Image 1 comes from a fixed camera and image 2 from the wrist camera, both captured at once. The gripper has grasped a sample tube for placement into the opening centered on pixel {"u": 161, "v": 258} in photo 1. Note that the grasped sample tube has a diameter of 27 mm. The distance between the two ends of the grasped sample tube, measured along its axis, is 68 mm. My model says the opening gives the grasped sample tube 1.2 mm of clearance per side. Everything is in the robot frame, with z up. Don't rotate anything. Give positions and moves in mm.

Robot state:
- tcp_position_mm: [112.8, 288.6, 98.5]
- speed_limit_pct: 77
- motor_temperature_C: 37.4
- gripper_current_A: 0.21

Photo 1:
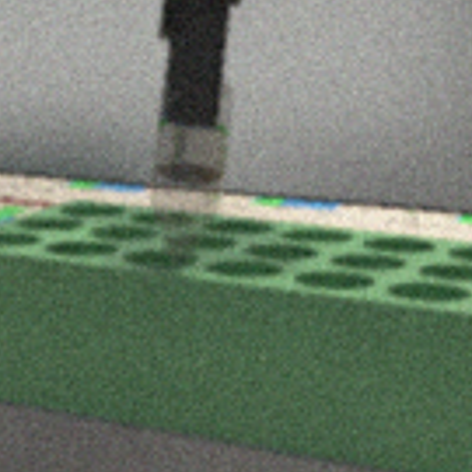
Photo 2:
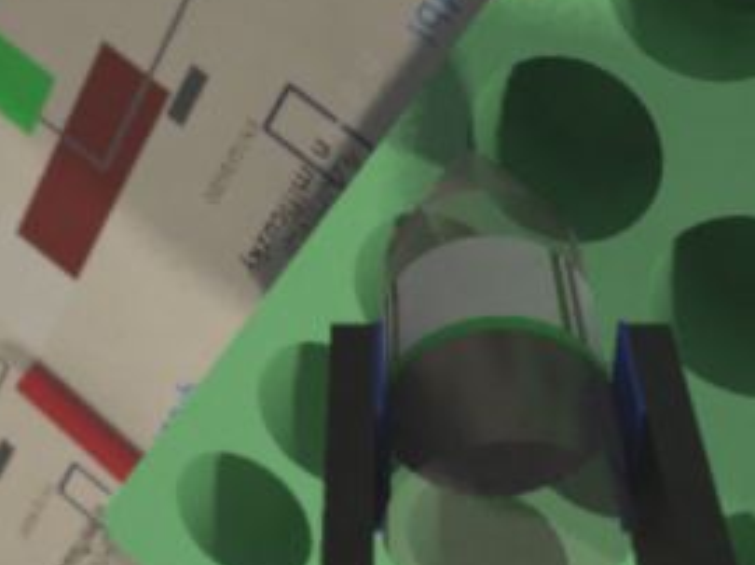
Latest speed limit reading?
77%
